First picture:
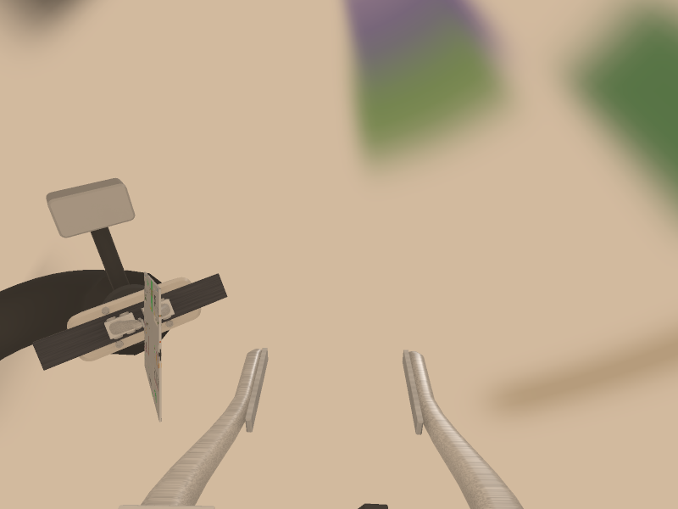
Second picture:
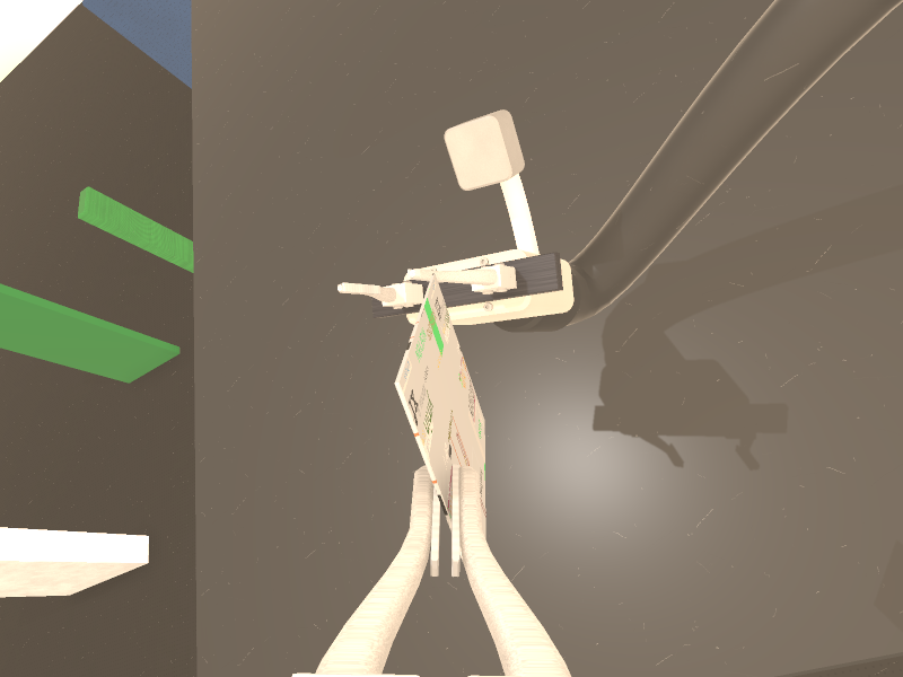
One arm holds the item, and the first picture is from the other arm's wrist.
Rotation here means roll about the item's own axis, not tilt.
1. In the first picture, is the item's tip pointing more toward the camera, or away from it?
Toward
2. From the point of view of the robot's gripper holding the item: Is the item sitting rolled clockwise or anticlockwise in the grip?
Anticlockwise
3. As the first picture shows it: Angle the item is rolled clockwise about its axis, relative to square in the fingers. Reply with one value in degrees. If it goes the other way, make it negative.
19
